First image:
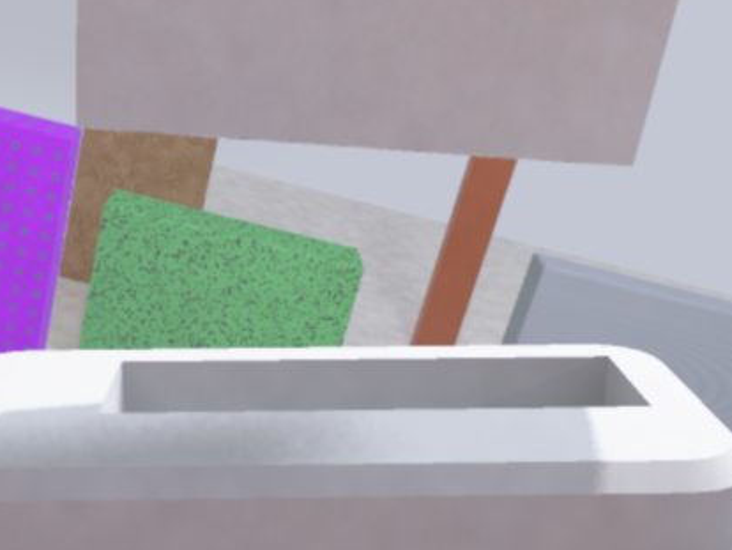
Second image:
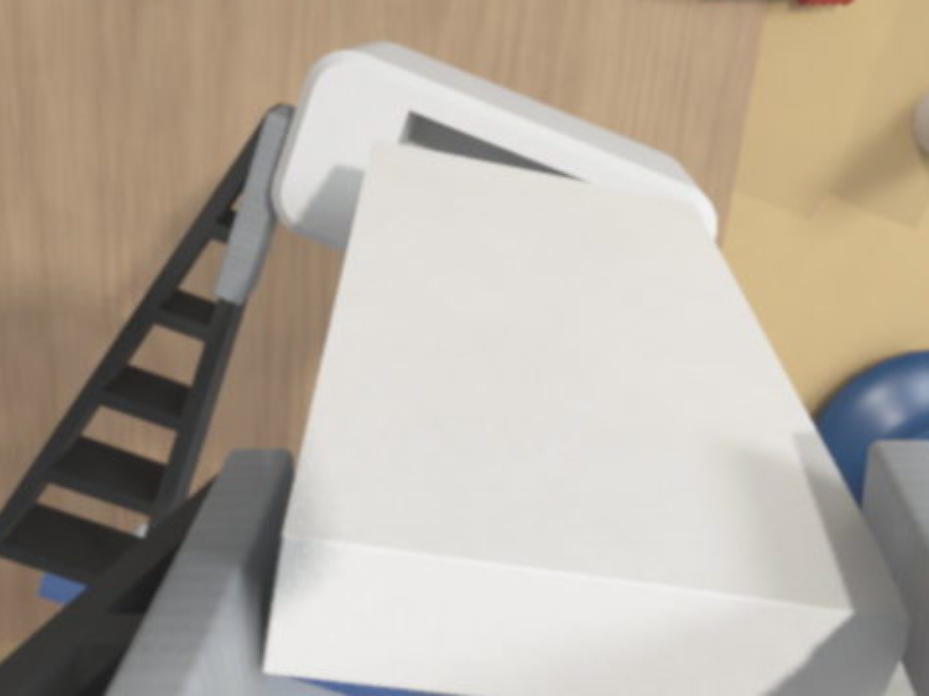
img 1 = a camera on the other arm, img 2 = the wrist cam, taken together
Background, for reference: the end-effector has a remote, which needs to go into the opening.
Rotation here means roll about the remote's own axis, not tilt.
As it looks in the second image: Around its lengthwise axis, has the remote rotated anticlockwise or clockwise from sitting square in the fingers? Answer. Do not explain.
Clockwise
